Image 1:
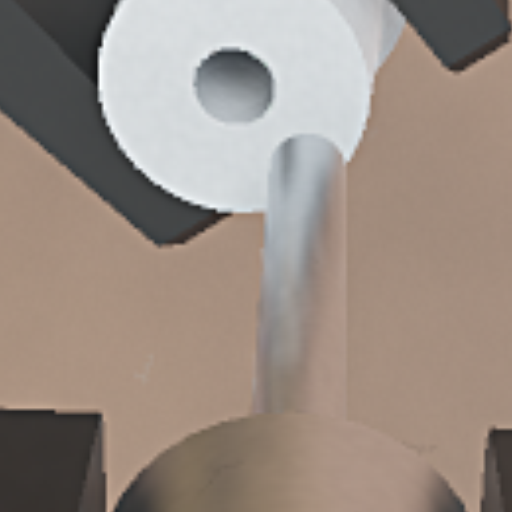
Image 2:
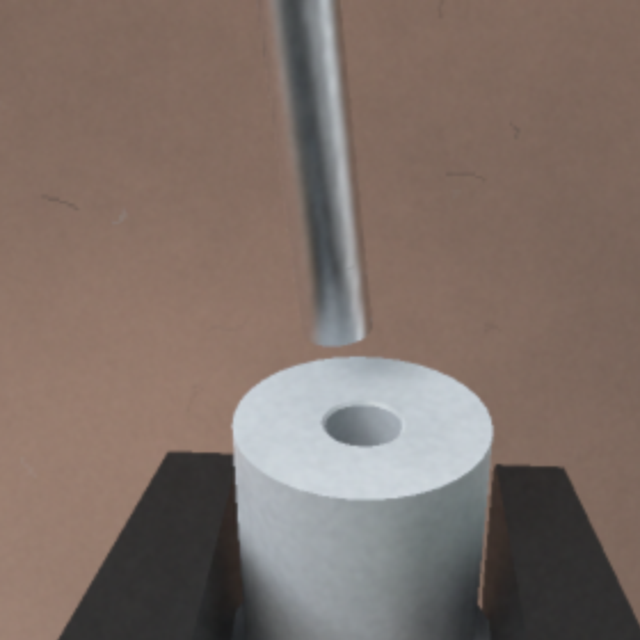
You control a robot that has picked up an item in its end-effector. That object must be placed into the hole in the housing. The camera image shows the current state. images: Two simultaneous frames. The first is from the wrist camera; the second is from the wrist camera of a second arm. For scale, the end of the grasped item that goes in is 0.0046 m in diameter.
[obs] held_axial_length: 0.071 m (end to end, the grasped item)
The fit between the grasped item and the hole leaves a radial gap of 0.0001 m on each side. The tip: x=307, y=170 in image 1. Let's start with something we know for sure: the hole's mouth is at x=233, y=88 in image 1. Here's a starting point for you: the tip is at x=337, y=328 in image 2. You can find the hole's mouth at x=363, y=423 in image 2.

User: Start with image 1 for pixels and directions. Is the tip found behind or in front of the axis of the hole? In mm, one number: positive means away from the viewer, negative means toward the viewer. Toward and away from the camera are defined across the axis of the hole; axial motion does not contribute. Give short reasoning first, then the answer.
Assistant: Image 1: tip at x=307, y=170, hole at x=233, y=88
Image 2: tip at x=337, y=328, hole at x=363, y=423
Let g be the gap along the axis, d the offset away from image 1's camera, and s the offset to the right in image 1
s ≈ 5.4 mm
In image 1 it looks 3.1 mm out along the axis: 0.42 g + 0.91 d - 0.04 s = 3.1
In image 2 it looks 6.0 mm out along the axis: 0.84 g + 0.34 d + 0.43 s = 6.0
Solving: g = 3.6 mm, d = 2.0 mm
Final answer: 2.0
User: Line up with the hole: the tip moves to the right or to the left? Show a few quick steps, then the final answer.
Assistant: Tip at x=307, y=170, hole at x=233, y=88
Gap along the axis ≈ 3.6 mm
Pushed straight in, it lands at x=313, y=144
Its miss has a component of 91.3 px to the right
Scale that way ≈ 16.78 px/mm
Offset = 91.3 / 16.78 = 5.4 mm
Final answer: left
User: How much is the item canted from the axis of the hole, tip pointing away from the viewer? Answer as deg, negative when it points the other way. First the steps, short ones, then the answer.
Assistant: If it were straight, the item would be seen about 26° from end-on
It's seen about 22° from end-on
Its rear end leans 26 - 22 = 4° toward the viewer, so its tip points away from the viewer
Final answer: 4
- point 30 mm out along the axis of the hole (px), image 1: x=158, y=337
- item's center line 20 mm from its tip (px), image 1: x=302, y=316
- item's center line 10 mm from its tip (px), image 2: x=319, y=178
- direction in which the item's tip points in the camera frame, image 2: [0.04, 0.77, 0.64]
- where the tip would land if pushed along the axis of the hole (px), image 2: x=337, y=376
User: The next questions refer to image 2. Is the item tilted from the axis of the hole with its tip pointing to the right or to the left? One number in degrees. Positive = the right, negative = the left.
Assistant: 6
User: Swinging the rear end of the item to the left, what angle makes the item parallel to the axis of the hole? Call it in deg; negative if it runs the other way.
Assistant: -6
